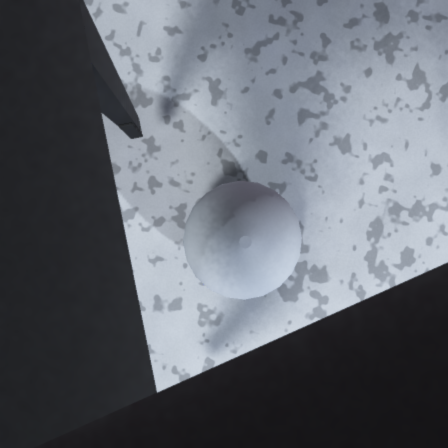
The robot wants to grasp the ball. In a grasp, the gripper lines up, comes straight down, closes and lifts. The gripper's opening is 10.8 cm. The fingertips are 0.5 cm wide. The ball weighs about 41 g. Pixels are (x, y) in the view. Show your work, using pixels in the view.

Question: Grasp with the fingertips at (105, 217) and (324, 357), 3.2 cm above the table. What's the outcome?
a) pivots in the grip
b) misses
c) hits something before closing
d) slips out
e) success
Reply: Way in: clear.
The fingers overlap it by 0.8 cm from their tips.
They meet a corner or a slope.
That's too steep for friction to hold.
Answer: d
